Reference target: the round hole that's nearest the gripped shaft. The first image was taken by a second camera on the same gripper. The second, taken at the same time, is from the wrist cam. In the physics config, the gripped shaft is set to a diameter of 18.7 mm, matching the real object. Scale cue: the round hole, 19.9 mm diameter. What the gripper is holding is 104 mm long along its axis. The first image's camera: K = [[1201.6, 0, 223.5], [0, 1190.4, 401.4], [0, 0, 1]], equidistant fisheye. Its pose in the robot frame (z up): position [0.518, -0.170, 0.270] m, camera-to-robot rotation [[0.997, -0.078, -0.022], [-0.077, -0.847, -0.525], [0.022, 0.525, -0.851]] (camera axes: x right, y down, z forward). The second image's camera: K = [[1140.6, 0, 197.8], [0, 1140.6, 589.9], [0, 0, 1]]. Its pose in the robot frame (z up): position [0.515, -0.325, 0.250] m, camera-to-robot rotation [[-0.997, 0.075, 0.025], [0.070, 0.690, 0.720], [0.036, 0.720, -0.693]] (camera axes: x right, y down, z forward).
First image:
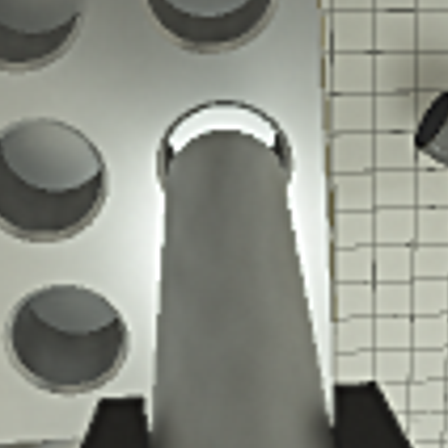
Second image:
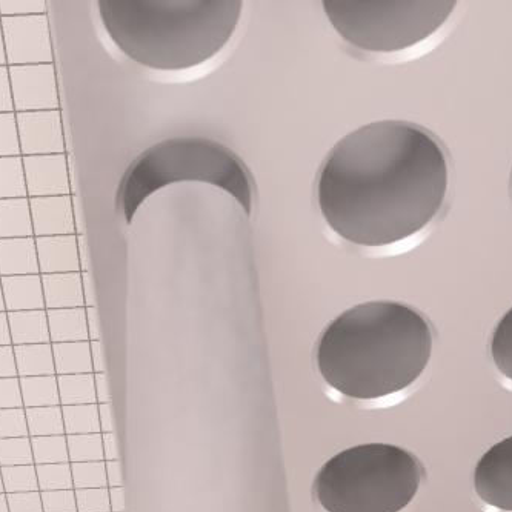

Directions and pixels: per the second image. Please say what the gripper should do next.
It's lined up and straight, so slide it straight in.
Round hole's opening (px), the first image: [224, 165]
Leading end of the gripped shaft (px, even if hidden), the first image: [225, 180]
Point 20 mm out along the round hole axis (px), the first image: [227, 211]
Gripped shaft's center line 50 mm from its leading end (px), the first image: [234, 325]
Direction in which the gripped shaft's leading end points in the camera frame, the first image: [-0.02, -0.52, 0.85]
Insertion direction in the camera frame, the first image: [-0.02, -0.53, 0.85]
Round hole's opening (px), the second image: [187, 208]
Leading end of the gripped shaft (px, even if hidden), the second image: [189, 232]
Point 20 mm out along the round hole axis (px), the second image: [191, 275]
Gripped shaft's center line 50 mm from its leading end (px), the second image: [202, 441]
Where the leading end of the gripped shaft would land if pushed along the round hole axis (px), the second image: [188, 209]
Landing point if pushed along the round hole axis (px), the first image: [224, 164]
